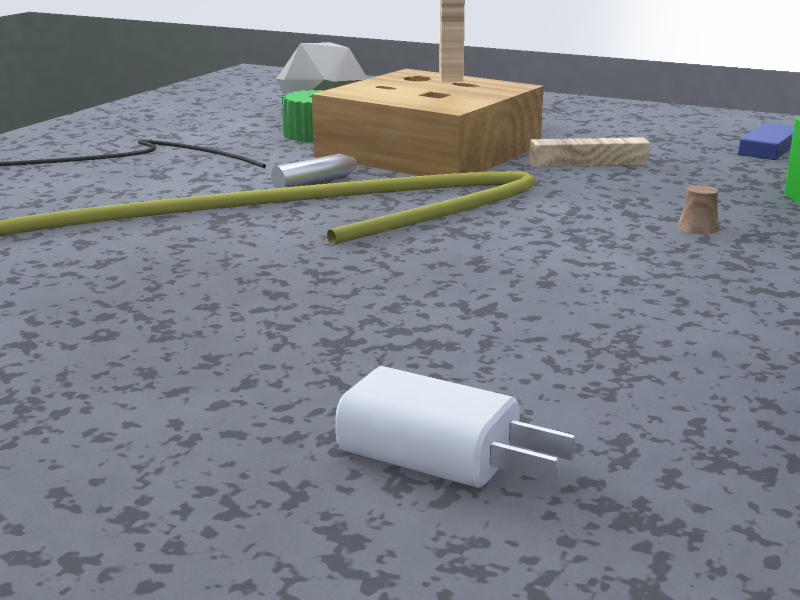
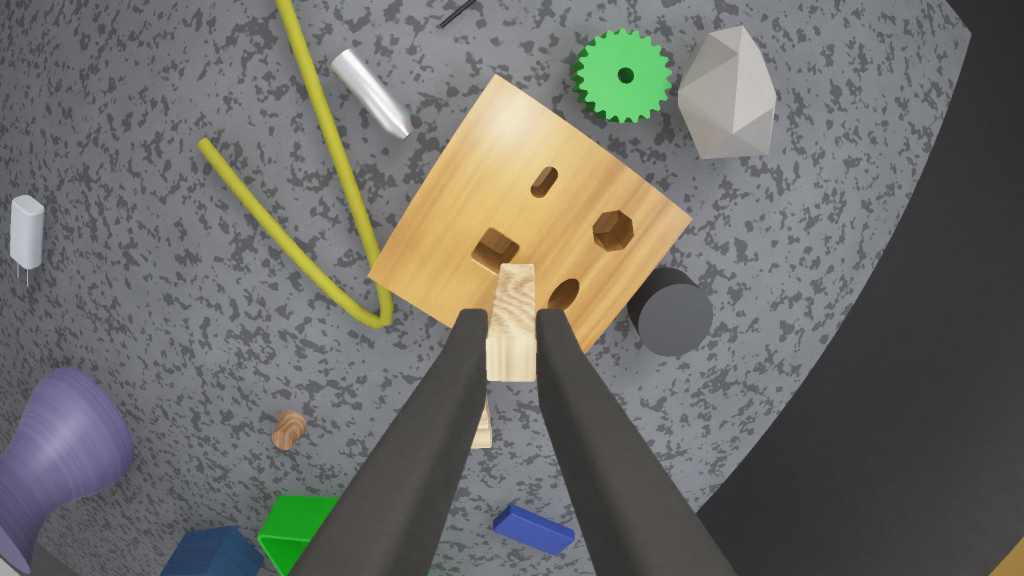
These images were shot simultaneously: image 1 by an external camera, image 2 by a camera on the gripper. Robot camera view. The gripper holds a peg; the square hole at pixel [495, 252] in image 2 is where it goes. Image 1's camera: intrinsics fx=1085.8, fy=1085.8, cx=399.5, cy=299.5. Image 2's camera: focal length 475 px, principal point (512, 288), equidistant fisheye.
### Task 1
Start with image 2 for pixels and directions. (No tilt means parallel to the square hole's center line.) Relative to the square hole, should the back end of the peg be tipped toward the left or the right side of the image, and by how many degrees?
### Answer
Toward the right side, 2 degrees

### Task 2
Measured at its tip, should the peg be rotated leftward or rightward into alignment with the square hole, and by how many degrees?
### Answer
Leftward, 2°

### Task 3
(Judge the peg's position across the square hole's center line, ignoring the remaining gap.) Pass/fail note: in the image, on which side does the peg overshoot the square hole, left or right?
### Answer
Right

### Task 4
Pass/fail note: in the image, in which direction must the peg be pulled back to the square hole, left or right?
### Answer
Left

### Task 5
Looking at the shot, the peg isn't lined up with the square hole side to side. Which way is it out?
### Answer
Right

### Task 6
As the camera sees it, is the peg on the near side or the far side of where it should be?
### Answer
the far side

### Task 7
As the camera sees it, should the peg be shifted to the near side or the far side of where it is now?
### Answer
the near side

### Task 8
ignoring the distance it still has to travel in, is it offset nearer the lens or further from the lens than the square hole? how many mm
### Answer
further from the lens, 8 mm

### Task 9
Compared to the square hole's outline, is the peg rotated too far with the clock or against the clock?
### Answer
against

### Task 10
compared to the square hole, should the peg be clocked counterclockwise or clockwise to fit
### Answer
clockwise
